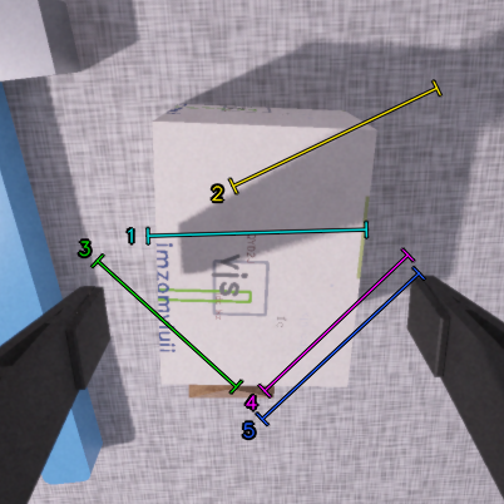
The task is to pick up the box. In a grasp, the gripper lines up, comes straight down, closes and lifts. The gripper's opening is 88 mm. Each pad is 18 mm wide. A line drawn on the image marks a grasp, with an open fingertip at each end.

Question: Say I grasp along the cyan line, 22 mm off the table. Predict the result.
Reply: It's held firmly, and lifts cleanly.
